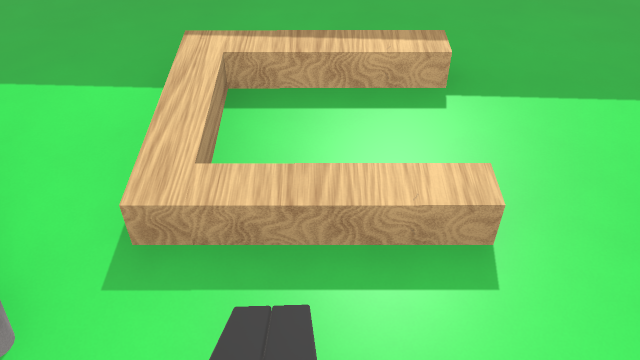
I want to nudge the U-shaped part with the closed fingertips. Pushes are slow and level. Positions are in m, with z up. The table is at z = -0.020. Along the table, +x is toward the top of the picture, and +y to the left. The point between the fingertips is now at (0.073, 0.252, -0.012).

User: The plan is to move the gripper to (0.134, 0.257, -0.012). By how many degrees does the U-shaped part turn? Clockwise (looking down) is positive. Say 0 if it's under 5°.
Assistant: 0

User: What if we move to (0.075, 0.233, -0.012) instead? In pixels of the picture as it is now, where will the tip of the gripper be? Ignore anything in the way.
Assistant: (343, 326)

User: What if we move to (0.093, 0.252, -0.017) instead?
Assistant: (277, 285)

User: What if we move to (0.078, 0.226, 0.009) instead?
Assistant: (376, 267)
